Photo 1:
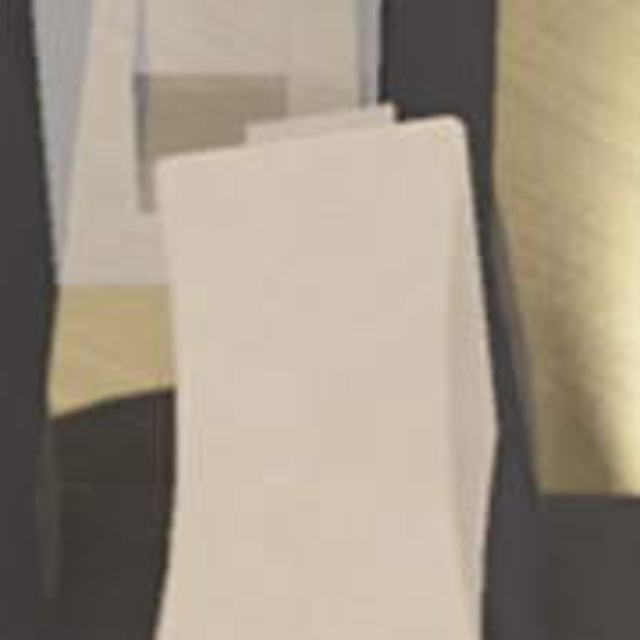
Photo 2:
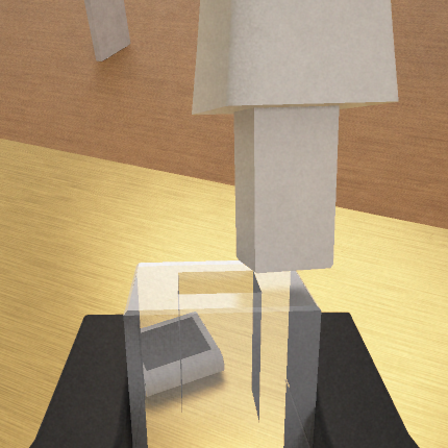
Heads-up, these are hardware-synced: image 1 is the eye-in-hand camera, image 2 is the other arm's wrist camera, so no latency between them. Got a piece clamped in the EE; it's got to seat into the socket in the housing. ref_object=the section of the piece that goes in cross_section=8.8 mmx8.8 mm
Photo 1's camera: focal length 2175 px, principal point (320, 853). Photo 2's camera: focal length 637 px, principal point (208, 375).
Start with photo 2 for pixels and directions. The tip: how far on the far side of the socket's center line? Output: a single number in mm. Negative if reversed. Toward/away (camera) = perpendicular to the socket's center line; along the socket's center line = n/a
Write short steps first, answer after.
Photo 2: tip at (282, 264), socket at (217, 281)
Photo 1: tip at (330, 180), socket at (210, 144)
Let g be the gap along the axis, d the offset away from photo 2's camera, and s the offset to the right in photo 2
s ≈ 7.4 mm
In photo 2 it looks 1.9 mm out along the axis: 0.96 g + 0.28 d - 0.01 s = 1.9
In photo 1 it looks 1.7 mm out along the axis: 0.47 g - 0.88 d + 0.03 s = 1.7
Solving: g = 2.2 mm, d = -0.5 mm
Answer: -0.5
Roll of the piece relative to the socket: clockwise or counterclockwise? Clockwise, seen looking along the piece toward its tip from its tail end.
Counterclockwise
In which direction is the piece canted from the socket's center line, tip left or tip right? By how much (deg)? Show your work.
Tip at (282, 264)
20 mm back along its center line: (284, 70)
If it were straight, that would be at (289, 69)
The difference has a component of 4.2 px left
At about 9.84 px/mm, that's 4.2 / 9.84 = 0.4 mm
Its tail end leans asin(0.4 / 20) = 1° that way, so its tip points right
Answer: 1° right
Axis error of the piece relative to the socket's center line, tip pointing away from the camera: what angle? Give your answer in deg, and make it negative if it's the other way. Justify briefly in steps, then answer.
If it were straight, the piece would be seen about 76° from end-on
It's seen about 79° from end-on
Its tail end leans 79 - 76 = 3° away from the camera, so its tip points towards the camera
Answer: -3
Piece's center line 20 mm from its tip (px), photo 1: (332, 340)
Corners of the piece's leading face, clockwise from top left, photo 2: (238, 260), (305, 255), (330, 268), (256, 273)
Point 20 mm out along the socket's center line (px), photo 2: (216, 95)
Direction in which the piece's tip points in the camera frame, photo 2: [0.03, 0.94, 0.35]
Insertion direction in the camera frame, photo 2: [0.01, 0.91, 0.41]
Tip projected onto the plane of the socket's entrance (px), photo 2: (281, 283)
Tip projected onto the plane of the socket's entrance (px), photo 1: (329, 162)
